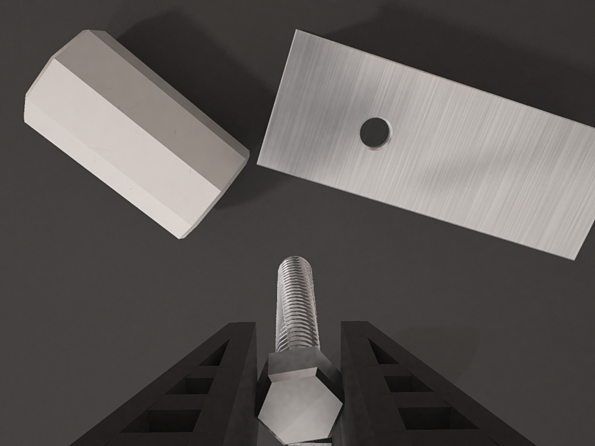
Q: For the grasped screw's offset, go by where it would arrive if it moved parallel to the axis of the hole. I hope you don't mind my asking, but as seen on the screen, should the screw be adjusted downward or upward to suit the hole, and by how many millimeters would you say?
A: Upward, 25.8 mm

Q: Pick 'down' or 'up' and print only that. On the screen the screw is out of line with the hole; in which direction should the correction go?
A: up

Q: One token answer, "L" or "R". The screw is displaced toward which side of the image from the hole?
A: L

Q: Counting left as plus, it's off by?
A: 23.8 mm
